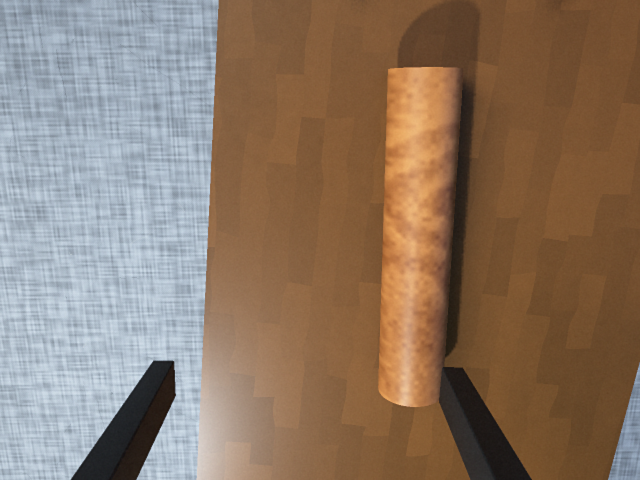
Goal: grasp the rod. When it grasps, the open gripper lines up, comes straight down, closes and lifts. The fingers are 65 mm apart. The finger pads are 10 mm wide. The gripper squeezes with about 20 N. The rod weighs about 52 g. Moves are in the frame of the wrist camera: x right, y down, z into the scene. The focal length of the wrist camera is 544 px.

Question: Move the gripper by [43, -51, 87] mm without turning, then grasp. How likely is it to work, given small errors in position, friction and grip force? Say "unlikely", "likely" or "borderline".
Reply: likely

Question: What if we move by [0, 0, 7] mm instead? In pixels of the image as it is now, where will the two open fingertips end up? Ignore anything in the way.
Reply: [182, 371] and [434, 377]

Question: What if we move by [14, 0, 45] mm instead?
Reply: [253, 343] and [451, 348]

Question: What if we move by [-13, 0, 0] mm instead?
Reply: [123, 379] and [389, 385]
